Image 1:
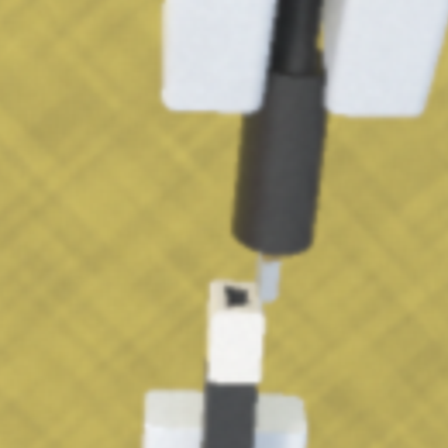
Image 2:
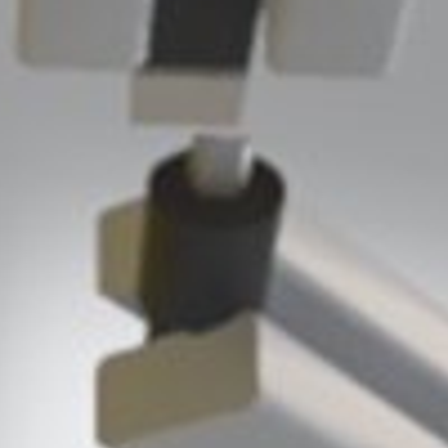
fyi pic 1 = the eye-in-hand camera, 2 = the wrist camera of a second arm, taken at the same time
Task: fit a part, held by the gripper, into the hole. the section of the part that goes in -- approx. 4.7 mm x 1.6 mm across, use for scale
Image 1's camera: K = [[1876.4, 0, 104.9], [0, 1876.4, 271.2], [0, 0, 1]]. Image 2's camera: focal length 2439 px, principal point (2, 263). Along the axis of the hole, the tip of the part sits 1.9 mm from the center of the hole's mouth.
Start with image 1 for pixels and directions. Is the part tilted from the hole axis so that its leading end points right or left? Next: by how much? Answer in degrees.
left, 2 deg
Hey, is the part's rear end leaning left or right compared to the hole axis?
right
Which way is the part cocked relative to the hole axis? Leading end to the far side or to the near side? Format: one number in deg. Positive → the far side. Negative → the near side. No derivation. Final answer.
+1
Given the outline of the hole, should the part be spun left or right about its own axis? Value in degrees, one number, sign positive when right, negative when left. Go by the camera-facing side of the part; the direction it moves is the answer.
-2
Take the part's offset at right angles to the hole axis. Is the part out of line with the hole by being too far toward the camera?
Yes
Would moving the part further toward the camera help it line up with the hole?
No
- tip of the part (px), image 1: (265, 293)
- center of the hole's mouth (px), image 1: (236, 296)
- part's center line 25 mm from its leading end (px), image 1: (293, 38)
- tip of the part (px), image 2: (222, 144)
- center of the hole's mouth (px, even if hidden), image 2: (183, 101)
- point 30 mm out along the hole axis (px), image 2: (155, 288)
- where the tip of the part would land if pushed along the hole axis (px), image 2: (225, 131)
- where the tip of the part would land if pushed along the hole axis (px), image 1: (264, 311)
